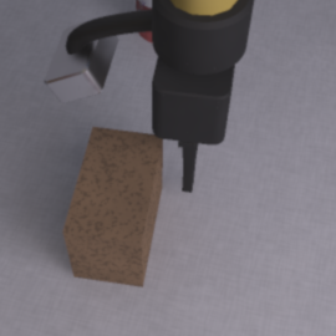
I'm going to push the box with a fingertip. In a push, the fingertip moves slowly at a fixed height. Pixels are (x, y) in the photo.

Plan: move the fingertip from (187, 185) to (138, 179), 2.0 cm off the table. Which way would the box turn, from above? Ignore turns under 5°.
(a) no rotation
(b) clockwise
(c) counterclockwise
c
